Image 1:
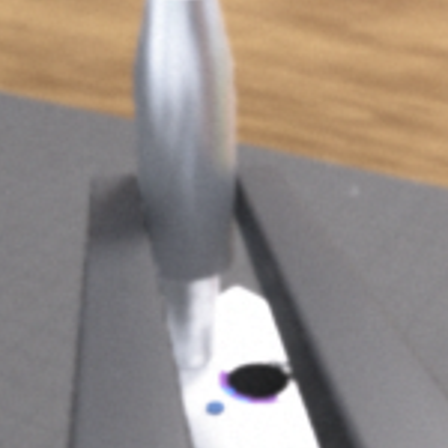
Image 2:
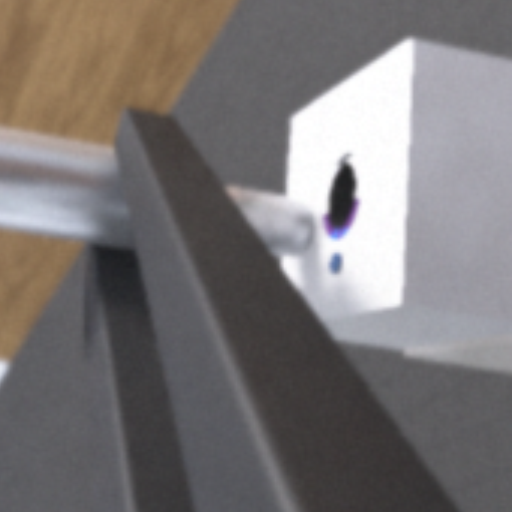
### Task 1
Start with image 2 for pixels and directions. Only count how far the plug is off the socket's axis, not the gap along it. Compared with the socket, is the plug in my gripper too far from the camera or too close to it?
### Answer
It's too far from the camera.
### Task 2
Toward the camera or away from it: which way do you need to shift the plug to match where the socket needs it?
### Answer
Toward
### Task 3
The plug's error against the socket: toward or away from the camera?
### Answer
Away
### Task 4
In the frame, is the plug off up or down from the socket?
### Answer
down
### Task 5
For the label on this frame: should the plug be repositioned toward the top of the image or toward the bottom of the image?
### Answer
Top
